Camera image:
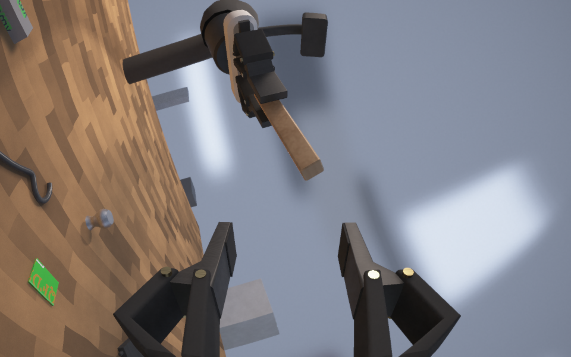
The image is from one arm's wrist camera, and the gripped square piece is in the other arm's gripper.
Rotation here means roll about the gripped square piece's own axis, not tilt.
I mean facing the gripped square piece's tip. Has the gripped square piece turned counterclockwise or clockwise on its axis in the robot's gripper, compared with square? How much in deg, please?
20° counterclockwise
